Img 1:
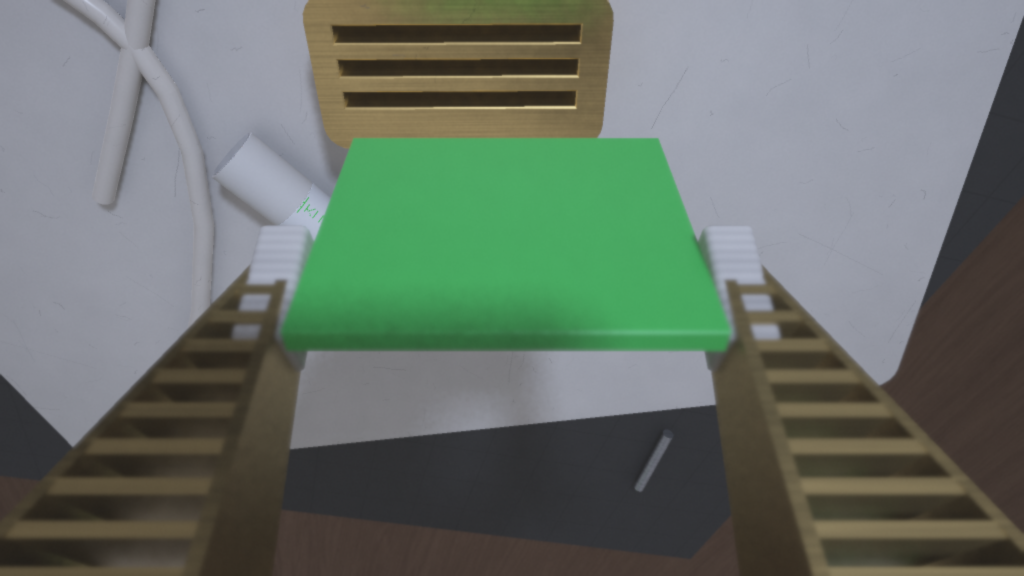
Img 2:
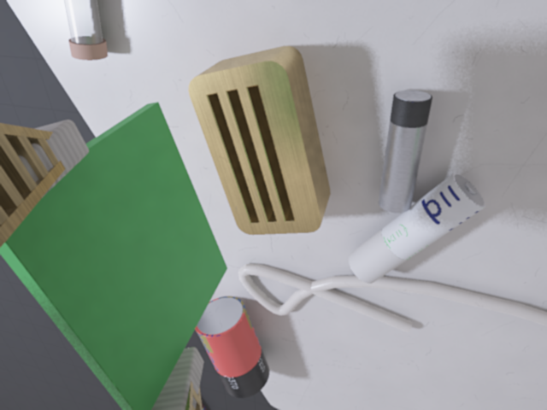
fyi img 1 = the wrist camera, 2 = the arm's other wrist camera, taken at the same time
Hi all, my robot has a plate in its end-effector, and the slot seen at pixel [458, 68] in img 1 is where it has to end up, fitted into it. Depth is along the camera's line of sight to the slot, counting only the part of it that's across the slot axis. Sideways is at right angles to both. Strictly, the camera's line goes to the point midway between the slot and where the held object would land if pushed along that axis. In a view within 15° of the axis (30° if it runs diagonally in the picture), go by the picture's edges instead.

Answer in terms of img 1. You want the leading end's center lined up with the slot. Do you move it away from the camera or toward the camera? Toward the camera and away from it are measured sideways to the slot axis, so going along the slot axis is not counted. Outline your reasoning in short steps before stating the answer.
Img 1: leading end at [505, 146], slot at [458, 68]
Img 2: leading end at [192, 195], slot at [253, 162]
Let g be the gap along the axis, d the offset away from img 1's camera, and s the offset to the right in img 1
s ≈ 11.4 mm
In img 1 it looks 13.5 mm out along the axis: 0.38 g + 0.92 d - 0.08 s = 13.5
In img 2 it looks 19.5 mm out along the axis: 0.55 g - 0.57 d - 0.61 s = 19.5
Solving: g = 45.0 mm, d = -2.9 mm
So: away
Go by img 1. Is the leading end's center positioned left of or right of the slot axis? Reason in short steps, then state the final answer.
Leading end at [505, 146], slot at [458, 68]
Gap along the axis ≈ 44.8 mm
Pushed straight in, it lands at [503, 60]
Its miss has a component of 44.7 px right
Scale that way ≈ 3.92 px/mm
Offset = 44.7 / 3.92 = 11.4 mm
So: right
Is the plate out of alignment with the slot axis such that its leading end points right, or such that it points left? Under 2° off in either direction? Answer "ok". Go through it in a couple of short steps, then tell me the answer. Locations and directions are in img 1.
Leading end at [505, 146]
50 mm back along its center line: [505, 317]
If it were straight, that would be at [510, 317]
The difference has a component of 4.4 px left
At about 7.02 px/mm, that's 4.4 / 7.02 = 0.6 mm
Its back end leans asin(0.6 / 50) = 1° that way, so its leading end points right
So: ok
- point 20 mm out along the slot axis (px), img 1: [454, 102]
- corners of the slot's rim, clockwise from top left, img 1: [337, 60], [578, 59], [577, 75], [340, 77]
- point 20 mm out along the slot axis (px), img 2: [237, 186]
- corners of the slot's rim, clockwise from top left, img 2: [226, 91], [236, 89], [276, 222], [267, 222]
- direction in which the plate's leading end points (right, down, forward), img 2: [0.27, -0.55, 0.79]
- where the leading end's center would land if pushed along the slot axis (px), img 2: [241, 137]
